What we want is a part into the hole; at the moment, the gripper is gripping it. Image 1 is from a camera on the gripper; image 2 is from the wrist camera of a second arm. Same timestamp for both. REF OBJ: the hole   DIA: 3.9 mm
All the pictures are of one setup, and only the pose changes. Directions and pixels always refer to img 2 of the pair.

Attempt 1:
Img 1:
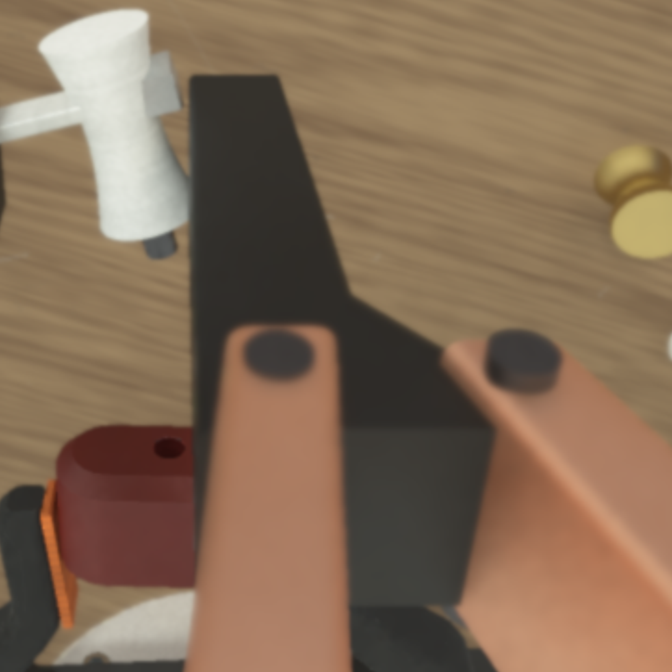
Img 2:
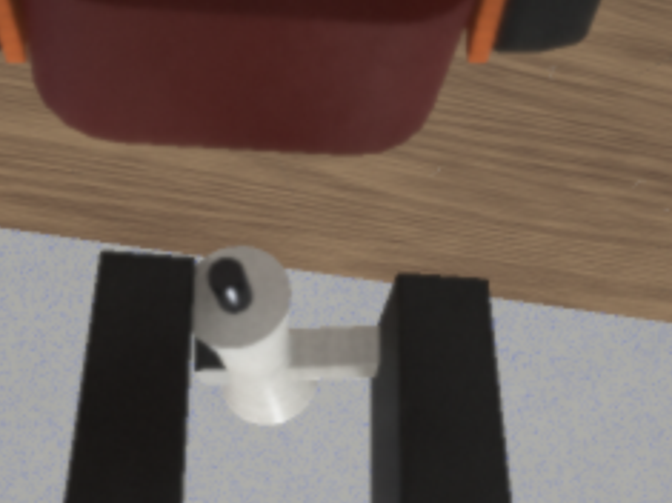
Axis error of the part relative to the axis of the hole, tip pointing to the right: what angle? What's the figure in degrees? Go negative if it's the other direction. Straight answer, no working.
-15
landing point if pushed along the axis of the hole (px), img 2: [251, 91]

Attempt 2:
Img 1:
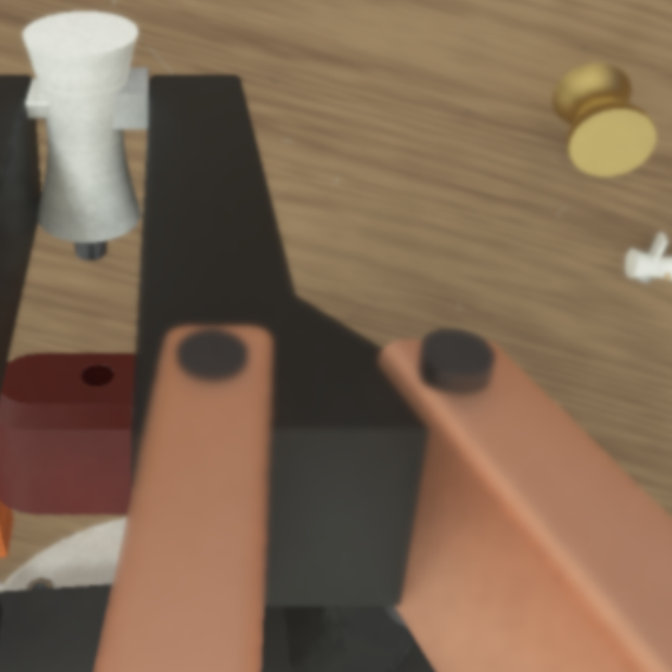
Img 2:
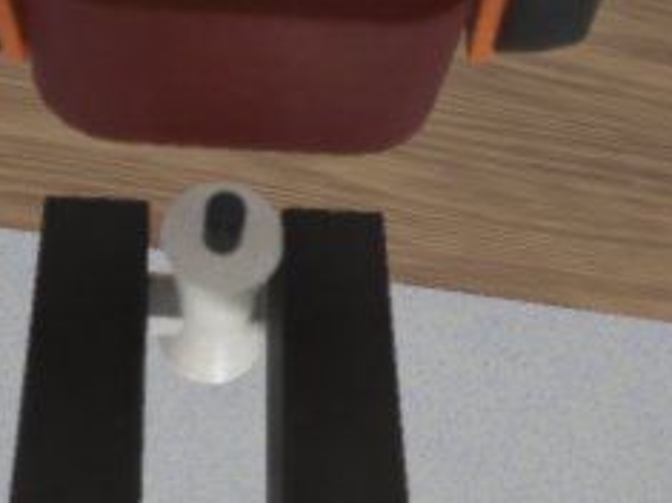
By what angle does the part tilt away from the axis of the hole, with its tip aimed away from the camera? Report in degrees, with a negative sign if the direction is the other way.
0
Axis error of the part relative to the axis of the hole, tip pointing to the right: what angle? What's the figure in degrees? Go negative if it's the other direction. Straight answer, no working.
0
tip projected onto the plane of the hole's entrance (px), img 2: [242, 81]

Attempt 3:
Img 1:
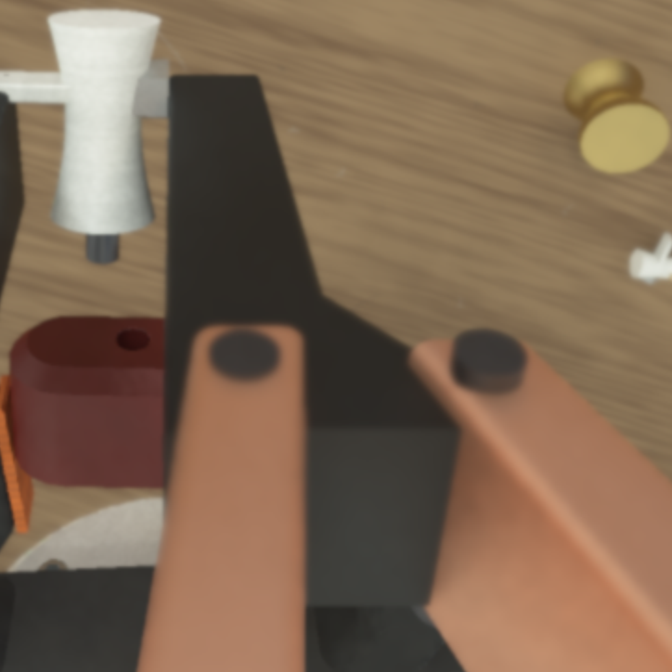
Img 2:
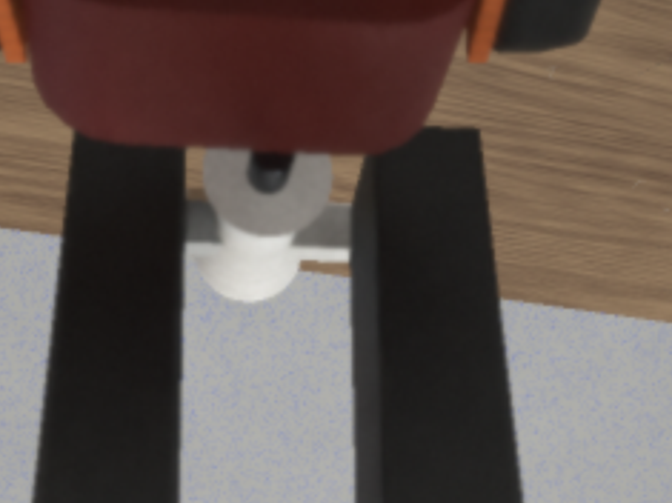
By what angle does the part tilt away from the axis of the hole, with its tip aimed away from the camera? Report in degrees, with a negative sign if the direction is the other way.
-11
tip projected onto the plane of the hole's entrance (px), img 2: [288, 72]

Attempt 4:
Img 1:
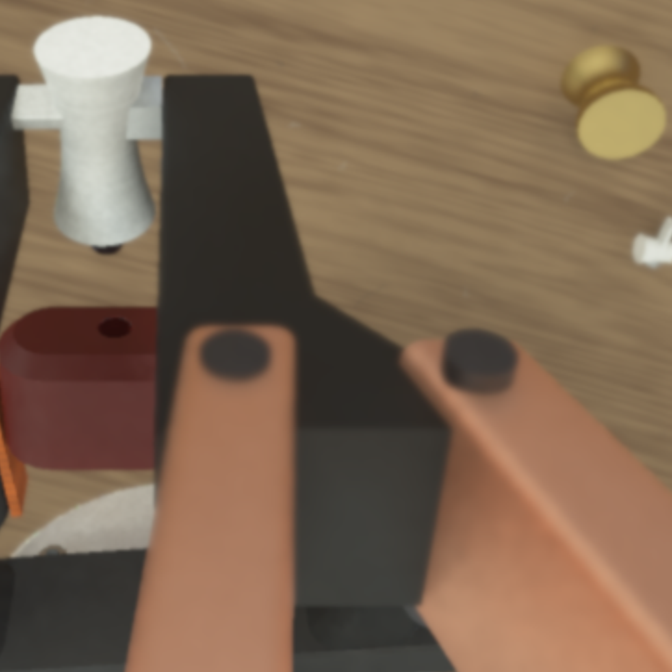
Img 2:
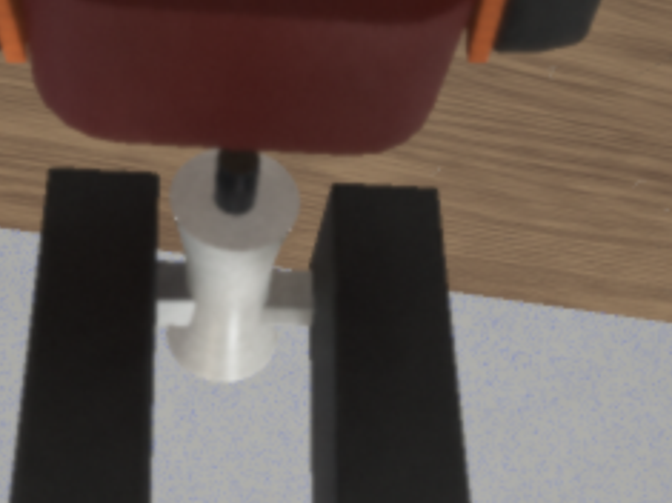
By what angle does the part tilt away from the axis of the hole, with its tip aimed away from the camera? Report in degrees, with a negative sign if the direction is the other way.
9
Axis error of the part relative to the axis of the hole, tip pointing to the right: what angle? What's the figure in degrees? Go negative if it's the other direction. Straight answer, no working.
-2
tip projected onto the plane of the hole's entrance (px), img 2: [250, 73]
